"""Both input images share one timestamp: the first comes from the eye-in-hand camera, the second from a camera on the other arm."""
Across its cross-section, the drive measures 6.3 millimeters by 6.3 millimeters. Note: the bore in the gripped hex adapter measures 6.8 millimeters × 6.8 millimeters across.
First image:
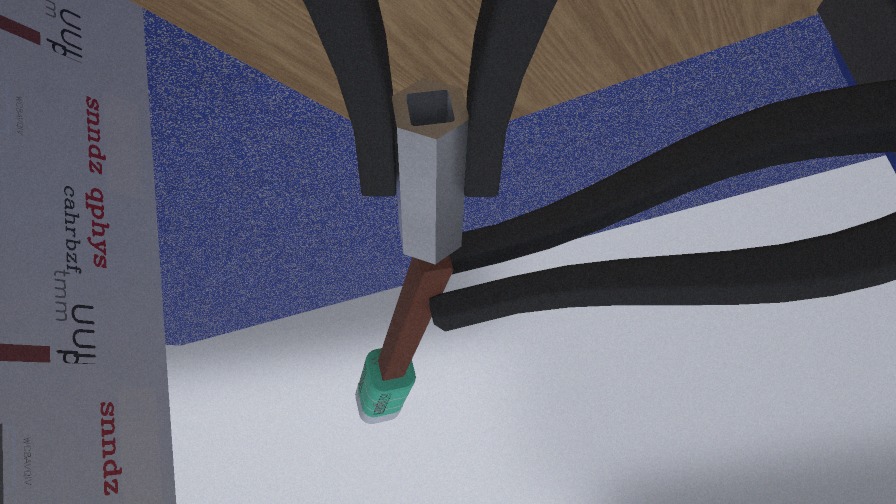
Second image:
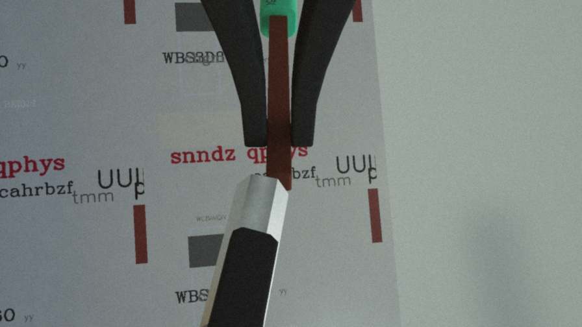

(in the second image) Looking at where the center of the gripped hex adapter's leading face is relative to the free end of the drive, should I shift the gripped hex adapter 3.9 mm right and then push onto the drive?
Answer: No. Swing the gripped hex adapter's back end 9° right and 7° closer to the camera, pivoting on its leading end. Turn it 6° counterclockwise, as seen from its back end. Then make that move, and slide it straight on.
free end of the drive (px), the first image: [434, 258]
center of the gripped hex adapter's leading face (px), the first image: [430, 237]
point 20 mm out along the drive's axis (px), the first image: [453, 210]
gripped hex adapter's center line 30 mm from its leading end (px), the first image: [430, 134]
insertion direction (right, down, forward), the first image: [-0.18, 0.41, 0.89]
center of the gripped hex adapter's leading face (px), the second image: [263, 188]
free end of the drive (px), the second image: [278, 183]
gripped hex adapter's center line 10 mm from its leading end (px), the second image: [255, 223]
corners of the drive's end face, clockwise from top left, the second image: [268, 176], [289, 176], [289, 190], [268, 190]
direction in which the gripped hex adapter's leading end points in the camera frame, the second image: [0.15, -0.78, 0.60]
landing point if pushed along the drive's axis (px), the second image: [263, 184]
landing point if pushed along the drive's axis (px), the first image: [428, 240]

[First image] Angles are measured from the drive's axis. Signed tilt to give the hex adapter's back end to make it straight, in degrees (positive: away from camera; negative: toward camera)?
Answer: -4°

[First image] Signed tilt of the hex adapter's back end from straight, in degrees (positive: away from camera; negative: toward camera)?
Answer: +4°
